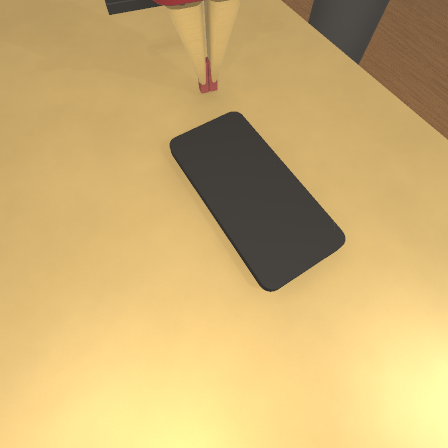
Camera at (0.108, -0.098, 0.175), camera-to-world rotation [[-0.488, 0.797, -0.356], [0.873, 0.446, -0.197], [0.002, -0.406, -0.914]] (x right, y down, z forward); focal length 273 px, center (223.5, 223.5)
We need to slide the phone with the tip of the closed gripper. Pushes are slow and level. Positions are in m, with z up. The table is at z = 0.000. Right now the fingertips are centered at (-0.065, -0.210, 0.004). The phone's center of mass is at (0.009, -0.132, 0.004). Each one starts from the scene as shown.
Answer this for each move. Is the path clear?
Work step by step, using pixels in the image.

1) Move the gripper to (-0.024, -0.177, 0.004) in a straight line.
Path of the gripper's tip: (208, 89) to (217, 135)
Height above the table: 0.004 m to 0.004 m
After 0.034 m, a finger hits the phone at (223, 115).
Answer: No

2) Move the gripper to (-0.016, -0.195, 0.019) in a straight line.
Path of the gripper's tip: (208, 89) to (191, 119)
Height above the table: 0.004 m to 0.019 m
Nothing is in the way.
Answer: Yes

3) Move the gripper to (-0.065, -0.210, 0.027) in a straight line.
Path of the gripper's tip: (208, 89) to (206, 65)
Height above the table: 0.004 m to 0.027 m
Nothing is in the way.
Answer: Yes
